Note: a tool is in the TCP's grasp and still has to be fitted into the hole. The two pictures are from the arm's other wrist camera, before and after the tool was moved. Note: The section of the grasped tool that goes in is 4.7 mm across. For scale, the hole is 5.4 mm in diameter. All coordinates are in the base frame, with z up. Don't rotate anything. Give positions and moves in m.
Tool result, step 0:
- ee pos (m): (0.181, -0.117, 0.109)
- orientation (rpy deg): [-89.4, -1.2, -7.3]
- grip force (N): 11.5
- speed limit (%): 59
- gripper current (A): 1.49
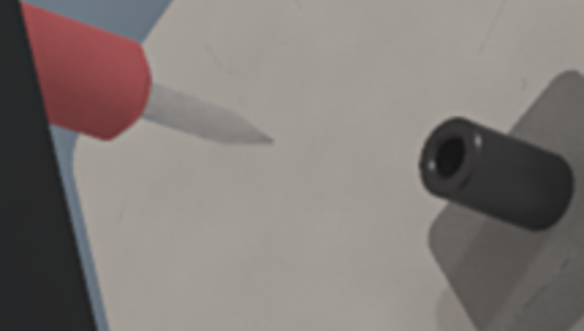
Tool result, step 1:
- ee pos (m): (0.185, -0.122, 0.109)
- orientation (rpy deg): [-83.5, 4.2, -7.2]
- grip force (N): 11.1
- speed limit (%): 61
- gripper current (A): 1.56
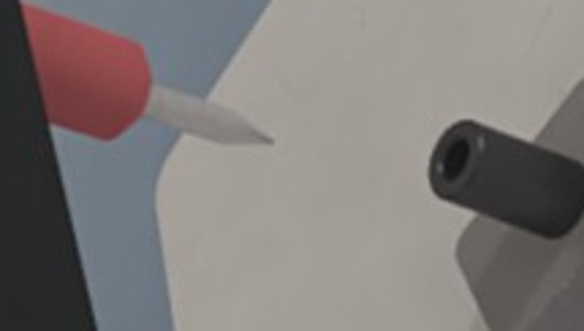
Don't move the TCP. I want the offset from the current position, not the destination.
(0.000, 0.000, 0.000)
